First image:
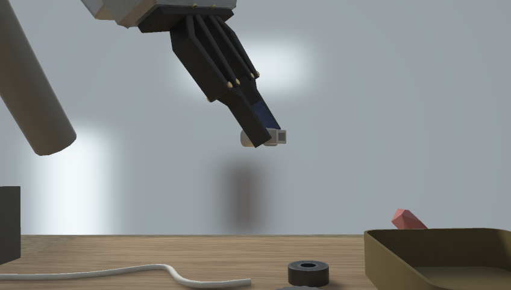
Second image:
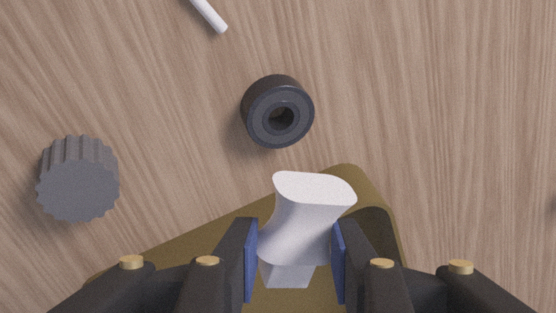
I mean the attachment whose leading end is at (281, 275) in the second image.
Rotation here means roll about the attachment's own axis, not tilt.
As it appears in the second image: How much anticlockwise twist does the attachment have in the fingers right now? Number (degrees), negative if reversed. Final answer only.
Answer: +19
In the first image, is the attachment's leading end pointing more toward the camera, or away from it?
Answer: toward
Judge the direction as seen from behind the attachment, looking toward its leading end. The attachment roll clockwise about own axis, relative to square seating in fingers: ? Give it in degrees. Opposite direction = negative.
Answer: -19
